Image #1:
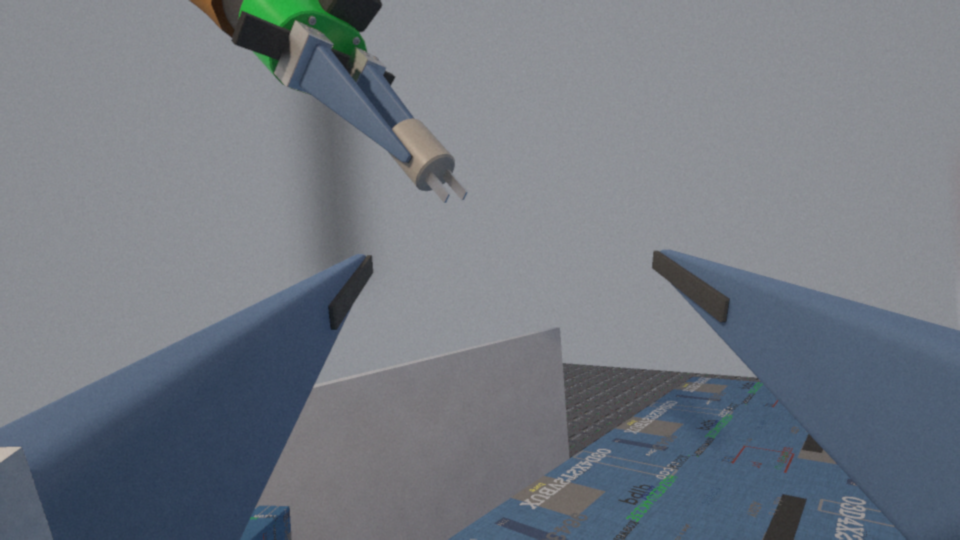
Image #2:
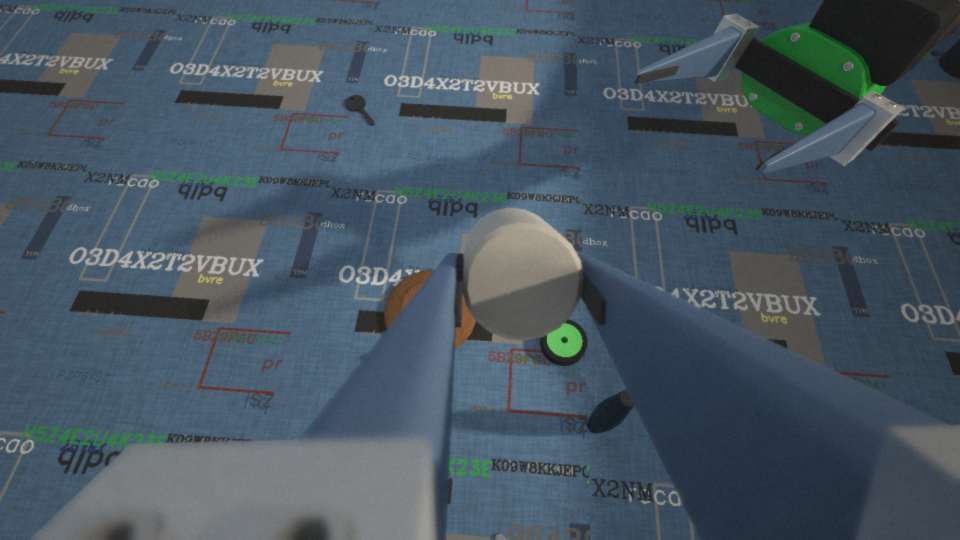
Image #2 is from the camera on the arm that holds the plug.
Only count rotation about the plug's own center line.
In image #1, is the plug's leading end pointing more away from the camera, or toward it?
toward
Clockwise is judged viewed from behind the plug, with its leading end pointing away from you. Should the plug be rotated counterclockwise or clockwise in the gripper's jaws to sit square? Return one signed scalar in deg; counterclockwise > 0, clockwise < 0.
15
